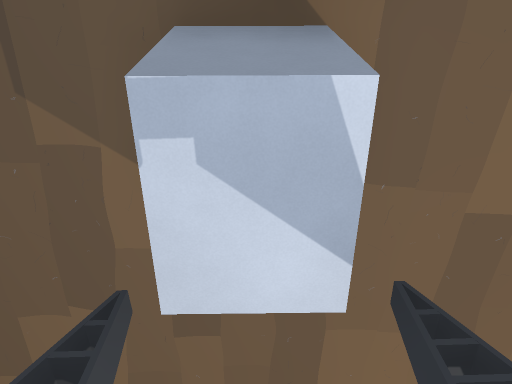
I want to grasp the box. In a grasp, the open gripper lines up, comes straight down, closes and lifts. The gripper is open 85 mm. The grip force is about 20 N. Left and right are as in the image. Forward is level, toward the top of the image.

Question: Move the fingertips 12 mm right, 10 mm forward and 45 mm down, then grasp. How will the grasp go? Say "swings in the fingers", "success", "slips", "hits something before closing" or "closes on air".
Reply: hits something before closing

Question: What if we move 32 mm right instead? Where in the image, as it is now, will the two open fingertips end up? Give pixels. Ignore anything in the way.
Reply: (228, 300) and (489, 291)

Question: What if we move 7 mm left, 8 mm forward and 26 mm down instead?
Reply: (124, 235) and (355, 227)

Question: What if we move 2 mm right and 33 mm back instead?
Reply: (147, 368) and (381, 361)

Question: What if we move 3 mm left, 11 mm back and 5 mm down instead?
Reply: (129, 313) and (374, 305)

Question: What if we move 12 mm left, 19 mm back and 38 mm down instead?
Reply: (130, 271) and (330, 264)

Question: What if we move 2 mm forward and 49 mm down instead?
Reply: (157, 214) and (358, 207)

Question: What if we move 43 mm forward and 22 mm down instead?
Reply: (127, 153) and (393, 144)

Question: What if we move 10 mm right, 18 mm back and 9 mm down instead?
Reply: (170, 319) and (403, 312)
